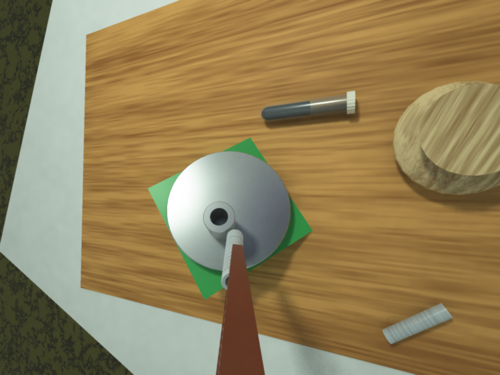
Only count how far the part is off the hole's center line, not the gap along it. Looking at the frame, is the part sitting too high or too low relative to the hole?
Too low
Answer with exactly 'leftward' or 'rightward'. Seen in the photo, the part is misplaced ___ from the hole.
rightward
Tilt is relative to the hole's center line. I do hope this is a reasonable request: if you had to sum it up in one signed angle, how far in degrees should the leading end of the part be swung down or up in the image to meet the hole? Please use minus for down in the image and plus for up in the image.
-33.1°
